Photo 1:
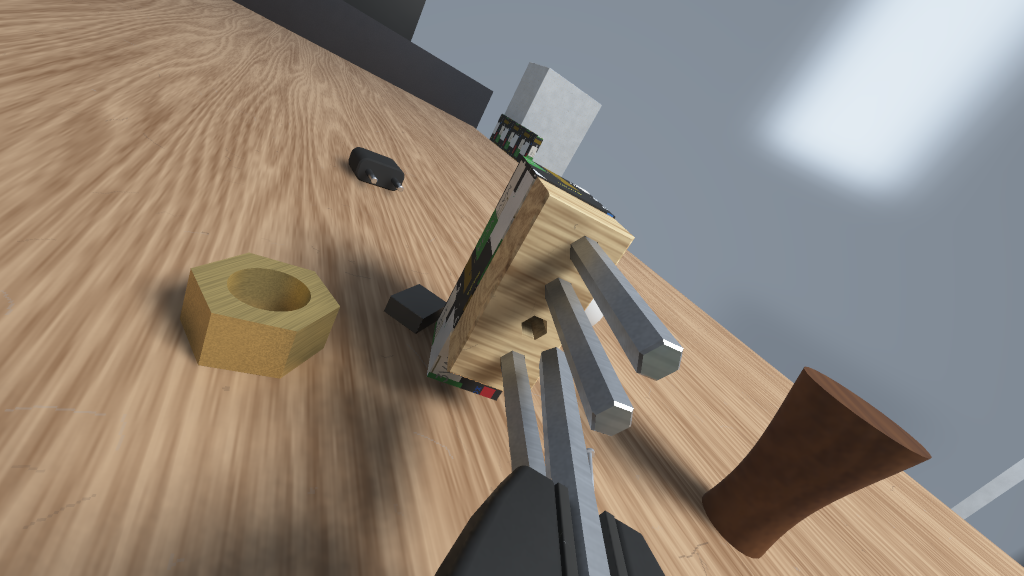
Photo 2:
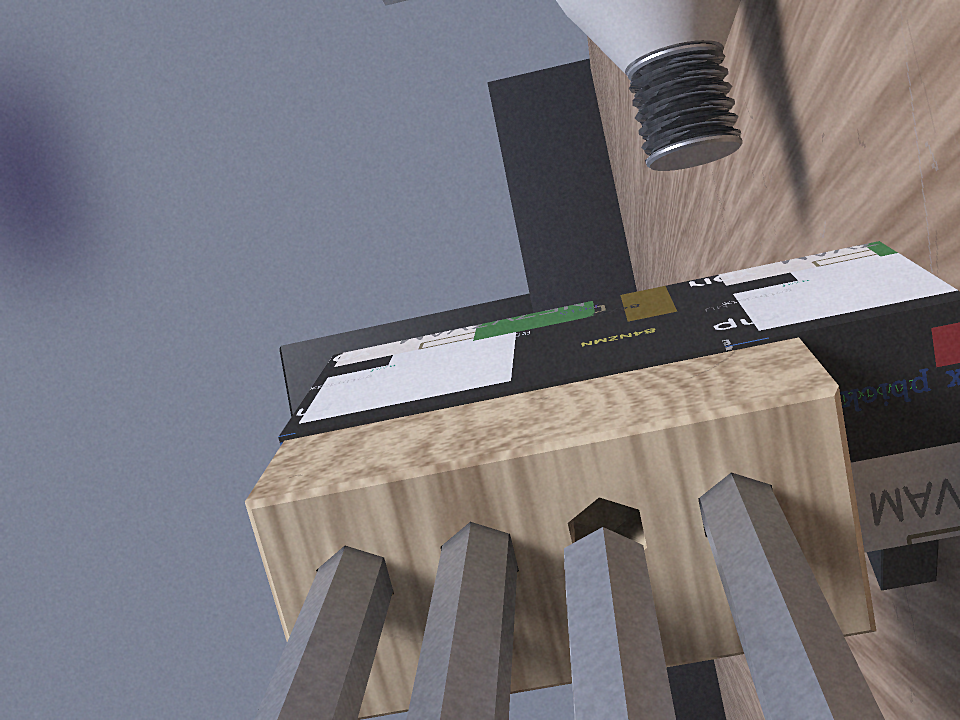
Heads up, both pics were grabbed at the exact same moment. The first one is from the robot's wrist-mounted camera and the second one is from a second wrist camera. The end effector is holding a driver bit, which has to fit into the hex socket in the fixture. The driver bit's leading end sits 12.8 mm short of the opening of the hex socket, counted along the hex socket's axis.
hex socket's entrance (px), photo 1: (534, 328)
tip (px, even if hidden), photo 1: (553, 359)
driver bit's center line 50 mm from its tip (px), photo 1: (578, 562)
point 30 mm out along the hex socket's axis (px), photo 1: (553, 403)
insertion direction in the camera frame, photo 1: [-0.09, -0.45, 0.89]
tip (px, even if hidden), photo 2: (603, 563)
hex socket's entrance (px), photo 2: (607, 535)
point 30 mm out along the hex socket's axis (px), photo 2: (627, 707)
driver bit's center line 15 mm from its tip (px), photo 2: (617, 674)
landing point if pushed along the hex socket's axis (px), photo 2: (597, 504)
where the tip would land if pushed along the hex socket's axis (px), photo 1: (545, 331)

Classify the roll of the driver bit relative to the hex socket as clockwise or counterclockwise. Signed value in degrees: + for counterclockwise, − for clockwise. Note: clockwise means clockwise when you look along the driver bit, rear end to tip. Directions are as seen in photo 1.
-9

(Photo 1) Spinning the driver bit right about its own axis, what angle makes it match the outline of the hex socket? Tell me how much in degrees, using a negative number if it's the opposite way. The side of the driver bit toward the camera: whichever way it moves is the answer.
-9

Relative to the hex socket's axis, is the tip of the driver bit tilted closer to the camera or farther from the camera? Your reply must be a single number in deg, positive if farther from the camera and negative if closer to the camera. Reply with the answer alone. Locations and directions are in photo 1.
5

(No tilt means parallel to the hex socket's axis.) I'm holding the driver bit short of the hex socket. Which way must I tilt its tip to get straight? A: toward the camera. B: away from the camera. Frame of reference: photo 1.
A

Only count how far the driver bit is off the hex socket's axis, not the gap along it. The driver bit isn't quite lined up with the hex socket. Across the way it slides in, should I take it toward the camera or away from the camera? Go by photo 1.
toward

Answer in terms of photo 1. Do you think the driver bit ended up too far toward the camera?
No

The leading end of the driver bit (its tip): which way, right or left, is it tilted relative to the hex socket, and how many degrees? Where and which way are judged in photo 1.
Right, 5°
